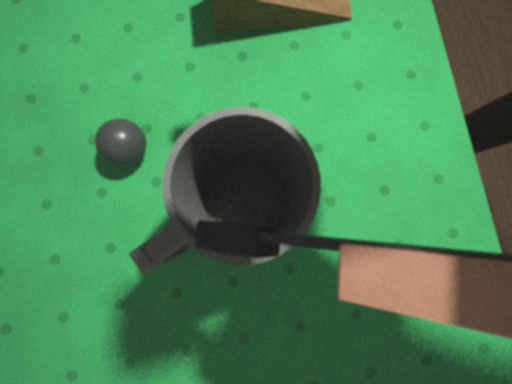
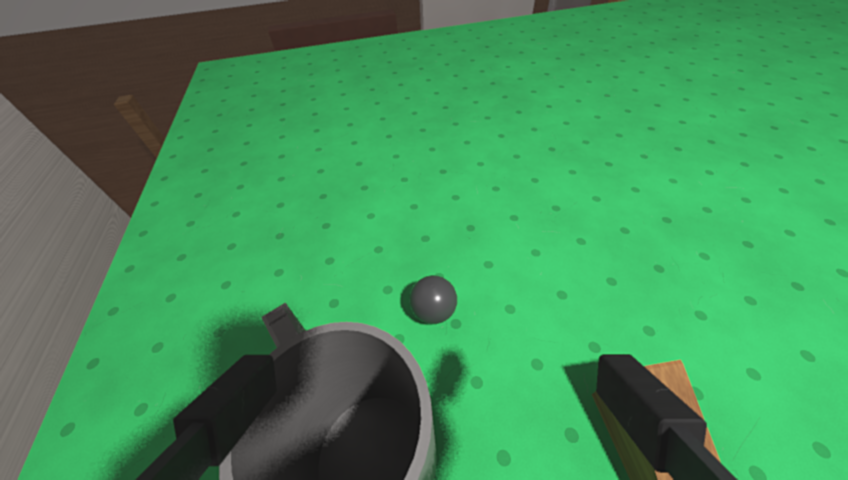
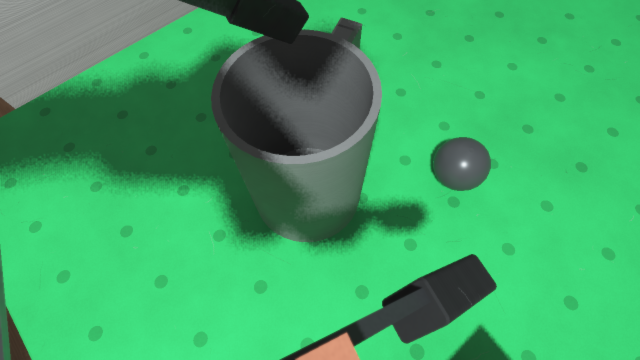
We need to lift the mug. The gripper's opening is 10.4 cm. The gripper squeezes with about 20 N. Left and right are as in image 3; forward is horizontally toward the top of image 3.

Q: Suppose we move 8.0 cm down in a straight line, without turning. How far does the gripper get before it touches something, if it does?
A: About 2.7 cm
